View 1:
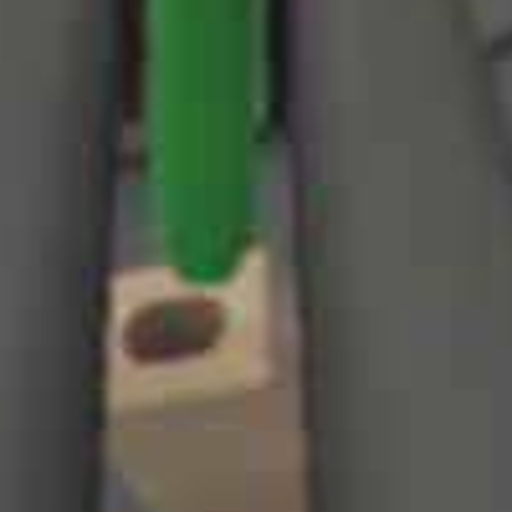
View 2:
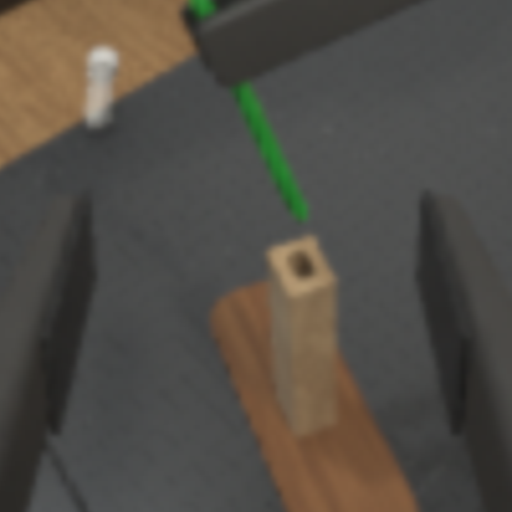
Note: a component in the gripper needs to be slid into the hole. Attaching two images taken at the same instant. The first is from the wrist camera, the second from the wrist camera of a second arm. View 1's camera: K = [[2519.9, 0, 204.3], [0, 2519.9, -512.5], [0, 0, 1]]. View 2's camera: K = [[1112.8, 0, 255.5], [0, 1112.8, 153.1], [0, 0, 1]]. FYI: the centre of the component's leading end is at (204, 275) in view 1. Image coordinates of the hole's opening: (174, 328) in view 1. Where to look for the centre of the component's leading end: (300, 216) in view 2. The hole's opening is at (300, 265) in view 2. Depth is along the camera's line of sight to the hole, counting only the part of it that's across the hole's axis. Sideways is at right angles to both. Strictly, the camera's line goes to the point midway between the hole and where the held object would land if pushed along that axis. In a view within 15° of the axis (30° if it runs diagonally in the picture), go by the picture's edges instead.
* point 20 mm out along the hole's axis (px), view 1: (99, 205)
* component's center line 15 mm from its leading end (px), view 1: (204, 136)
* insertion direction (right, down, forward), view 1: [0.30, 0.72, 0.62]
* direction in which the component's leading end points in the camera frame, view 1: [0.00, 0.89, 0.45]
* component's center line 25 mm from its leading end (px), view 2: (266, 142)
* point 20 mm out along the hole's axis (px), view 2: (299, 215)
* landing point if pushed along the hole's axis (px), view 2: (301, 244)
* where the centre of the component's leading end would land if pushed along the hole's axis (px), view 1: (245, 345)
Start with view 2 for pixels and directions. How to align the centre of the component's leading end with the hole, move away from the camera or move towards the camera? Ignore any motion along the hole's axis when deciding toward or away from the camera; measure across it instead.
towards
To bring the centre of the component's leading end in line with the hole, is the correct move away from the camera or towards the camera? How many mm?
7.0 mm towards
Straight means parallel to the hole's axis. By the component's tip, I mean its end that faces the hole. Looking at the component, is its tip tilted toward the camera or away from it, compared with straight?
toward
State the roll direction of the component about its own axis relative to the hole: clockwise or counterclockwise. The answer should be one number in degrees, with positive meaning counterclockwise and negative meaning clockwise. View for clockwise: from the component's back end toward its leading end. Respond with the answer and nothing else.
1
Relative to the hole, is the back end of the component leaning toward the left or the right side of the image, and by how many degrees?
Toward the left side, 19 degrees
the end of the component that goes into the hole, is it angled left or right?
right
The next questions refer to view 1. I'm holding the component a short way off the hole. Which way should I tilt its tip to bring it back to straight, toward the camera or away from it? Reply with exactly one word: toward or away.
away
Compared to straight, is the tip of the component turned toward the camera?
Yes
